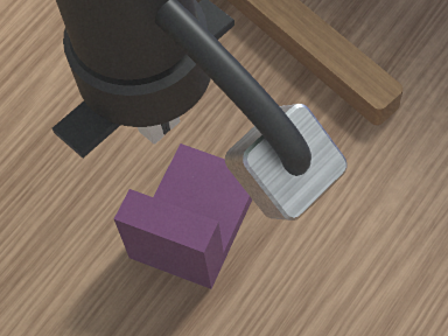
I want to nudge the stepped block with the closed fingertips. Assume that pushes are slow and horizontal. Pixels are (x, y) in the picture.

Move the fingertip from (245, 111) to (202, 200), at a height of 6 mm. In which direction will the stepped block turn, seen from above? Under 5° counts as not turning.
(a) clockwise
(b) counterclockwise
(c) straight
c
